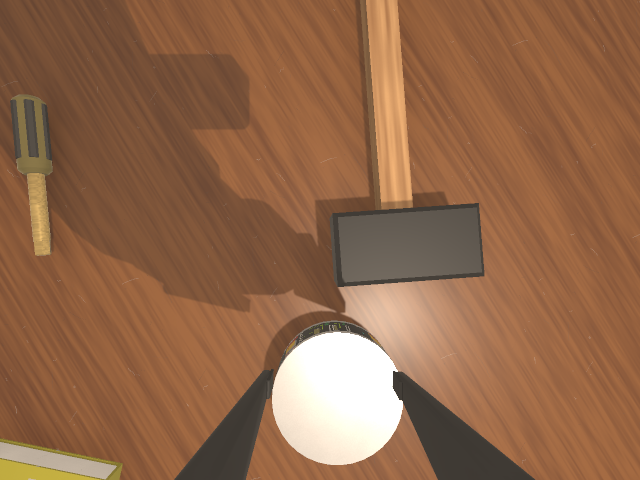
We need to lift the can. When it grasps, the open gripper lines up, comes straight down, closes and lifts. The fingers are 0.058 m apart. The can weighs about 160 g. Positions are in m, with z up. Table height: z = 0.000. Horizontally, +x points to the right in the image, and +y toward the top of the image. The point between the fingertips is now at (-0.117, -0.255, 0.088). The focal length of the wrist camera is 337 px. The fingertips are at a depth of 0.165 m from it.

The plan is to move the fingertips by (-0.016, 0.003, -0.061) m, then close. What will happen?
A finger hits the can on the way in.

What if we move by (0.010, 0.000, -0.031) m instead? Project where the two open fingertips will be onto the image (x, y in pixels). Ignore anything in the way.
(297, 356) and (396, 357)

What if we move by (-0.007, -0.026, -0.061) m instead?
(274, 381) and (361, 382)

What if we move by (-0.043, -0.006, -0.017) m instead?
(196, 377) and (305, 378)

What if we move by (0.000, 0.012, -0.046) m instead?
(282, 329) and (375, 331)

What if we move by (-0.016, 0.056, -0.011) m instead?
(246, 260) and (357, 262)

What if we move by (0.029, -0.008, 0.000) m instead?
(333, 393) and (451, 395)

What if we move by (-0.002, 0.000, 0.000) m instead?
(268, 377) and (387, 378)

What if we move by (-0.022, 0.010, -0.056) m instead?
(251, 327) and (339, 329)
